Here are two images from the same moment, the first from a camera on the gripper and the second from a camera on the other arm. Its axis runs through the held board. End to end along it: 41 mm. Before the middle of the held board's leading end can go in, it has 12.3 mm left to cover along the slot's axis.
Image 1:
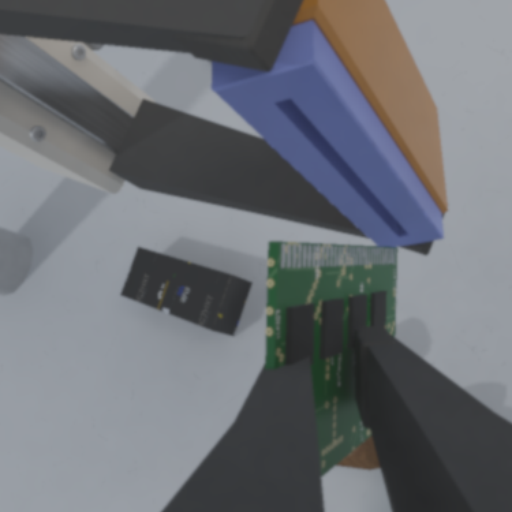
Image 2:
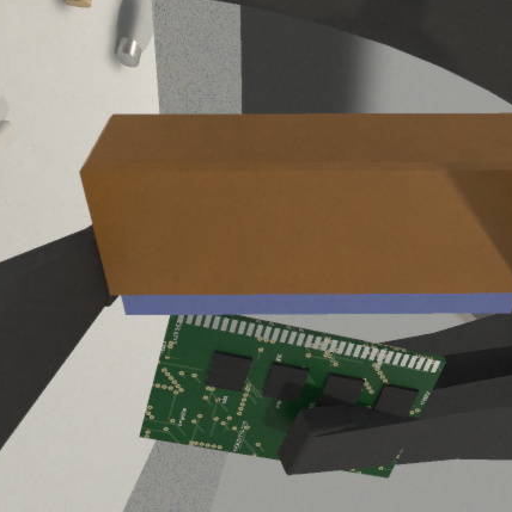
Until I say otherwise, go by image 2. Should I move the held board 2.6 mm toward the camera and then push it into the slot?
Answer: Not yet. That move goes the wrong way. Swing the held board's rear end 16° right and 12° away from the camera, pivoting on its leading end. Move the held board 2.6 mm away from the camera. Then push it straight in.

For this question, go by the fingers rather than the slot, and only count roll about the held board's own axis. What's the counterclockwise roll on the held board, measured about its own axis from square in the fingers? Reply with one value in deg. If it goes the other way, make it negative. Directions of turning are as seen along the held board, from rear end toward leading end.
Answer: 24
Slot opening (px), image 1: (357, 184)
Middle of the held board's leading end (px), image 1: (348, 244)
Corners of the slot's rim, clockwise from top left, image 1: (274, 103), (290, 98), (409, 235), (398, 237)
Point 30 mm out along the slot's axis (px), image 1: (365, 331)
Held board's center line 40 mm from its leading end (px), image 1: (343, 448)
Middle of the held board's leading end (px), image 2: (314, 332)
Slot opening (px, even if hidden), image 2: (317, 286)
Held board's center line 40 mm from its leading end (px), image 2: (269, 452)
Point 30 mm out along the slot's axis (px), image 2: (314, 370)
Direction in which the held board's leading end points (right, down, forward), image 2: [0.28, -0.89, -0.35]
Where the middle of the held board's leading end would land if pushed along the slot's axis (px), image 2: (315, 294)
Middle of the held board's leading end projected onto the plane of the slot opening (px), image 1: (345, 187)
